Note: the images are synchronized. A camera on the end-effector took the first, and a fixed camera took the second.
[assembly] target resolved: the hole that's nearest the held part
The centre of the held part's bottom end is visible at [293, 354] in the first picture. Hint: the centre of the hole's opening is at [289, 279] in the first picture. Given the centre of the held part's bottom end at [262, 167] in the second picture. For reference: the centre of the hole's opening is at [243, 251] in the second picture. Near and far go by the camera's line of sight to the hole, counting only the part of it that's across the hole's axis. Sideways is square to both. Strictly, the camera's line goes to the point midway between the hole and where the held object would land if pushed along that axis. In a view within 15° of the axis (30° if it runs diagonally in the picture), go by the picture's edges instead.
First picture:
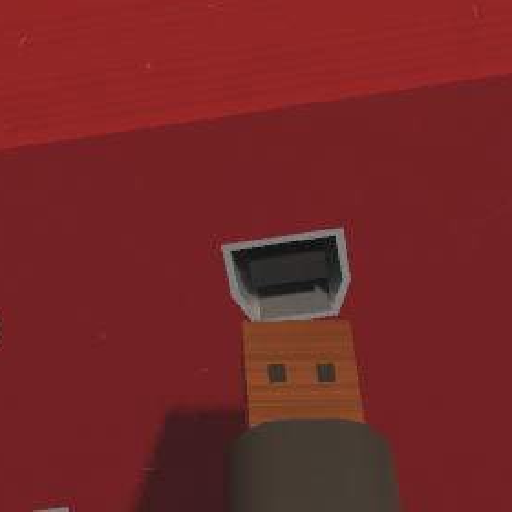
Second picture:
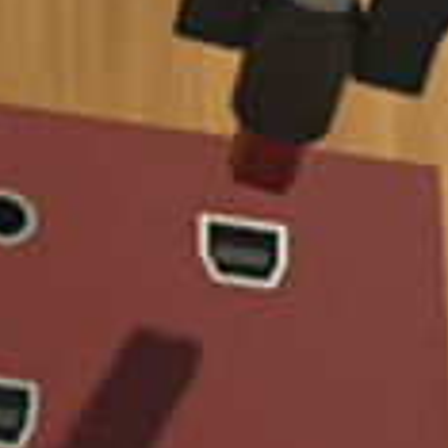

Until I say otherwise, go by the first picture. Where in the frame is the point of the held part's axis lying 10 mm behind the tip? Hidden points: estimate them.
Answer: [304, 454]
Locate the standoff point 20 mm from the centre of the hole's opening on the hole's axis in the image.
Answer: [309, 463]
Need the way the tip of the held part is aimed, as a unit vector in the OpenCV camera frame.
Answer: [-0.04, -0.52, 0.86]
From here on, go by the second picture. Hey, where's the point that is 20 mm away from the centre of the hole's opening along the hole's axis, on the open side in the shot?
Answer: [276, 147]
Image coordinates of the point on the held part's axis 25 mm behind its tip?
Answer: [305, 30]
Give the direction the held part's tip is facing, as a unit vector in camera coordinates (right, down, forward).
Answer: [-0.05, 0.71, 0.70]
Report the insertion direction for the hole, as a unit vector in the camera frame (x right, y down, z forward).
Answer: [-0.05, 0.71, 0.70]
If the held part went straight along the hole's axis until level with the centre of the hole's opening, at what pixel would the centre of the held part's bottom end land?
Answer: [242, 229]
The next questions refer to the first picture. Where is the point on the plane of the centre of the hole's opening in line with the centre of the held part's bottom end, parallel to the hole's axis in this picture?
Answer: [283, 249]
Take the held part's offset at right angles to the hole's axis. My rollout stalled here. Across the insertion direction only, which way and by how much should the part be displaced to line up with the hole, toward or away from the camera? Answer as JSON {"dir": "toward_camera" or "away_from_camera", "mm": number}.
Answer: {"dir": "away_from_camera", "mm": 3}
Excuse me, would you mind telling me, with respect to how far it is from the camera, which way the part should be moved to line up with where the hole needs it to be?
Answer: Farther from the camera
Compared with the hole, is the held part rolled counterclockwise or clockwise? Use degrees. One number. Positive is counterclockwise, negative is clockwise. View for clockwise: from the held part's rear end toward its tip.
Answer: -10
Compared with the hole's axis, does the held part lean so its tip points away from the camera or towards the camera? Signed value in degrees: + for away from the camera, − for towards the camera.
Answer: 0
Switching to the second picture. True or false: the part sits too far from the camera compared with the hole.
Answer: True
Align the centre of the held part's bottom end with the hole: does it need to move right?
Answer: yes
